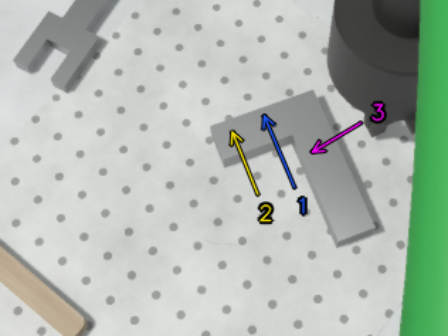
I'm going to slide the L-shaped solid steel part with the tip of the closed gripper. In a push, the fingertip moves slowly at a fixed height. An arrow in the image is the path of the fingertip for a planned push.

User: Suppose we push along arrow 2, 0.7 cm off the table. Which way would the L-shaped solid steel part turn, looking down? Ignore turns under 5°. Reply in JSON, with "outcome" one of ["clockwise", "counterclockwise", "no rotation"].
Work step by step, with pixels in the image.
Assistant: The push goes from (257, 194) to (232, 132).
In the image, it goes mostly up.
The center of mass is at (301, 156).
The push's line passes left of the center of mass.
Pushing up, left of the center of mass, turns it clockwise.
Answer: {"outcome": "clockwise"}
